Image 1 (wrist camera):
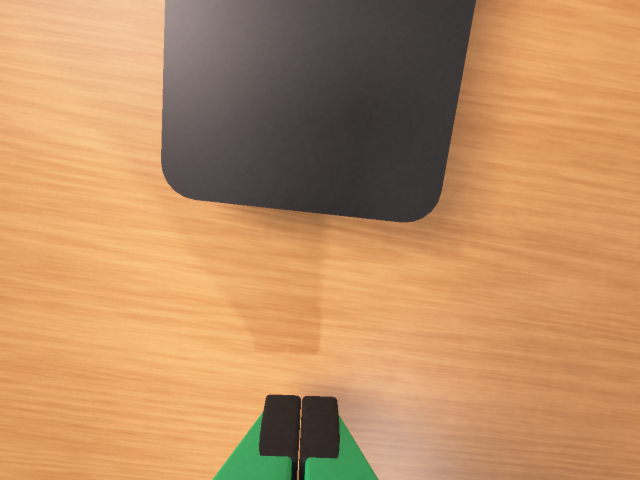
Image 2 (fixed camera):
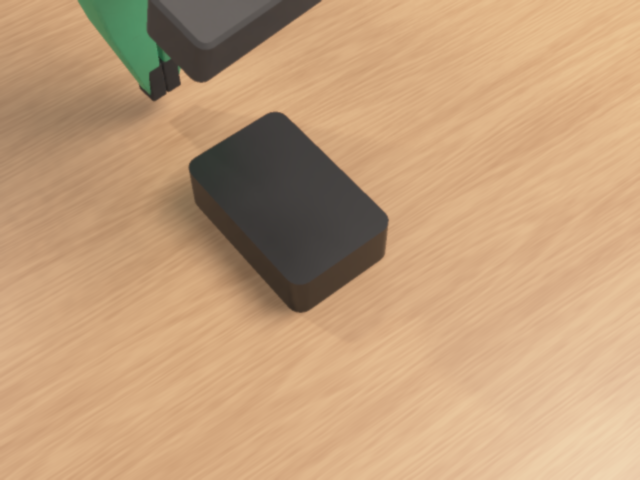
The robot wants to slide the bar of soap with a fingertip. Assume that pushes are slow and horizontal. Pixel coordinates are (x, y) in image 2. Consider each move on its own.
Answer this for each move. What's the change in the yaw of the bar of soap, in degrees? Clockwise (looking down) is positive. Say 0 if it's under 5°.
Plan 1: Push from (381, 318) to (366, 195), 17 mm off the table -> -26
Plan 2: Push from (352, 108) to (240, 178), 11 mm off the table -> -41
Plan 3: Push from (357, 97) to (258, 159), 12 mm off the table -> -28
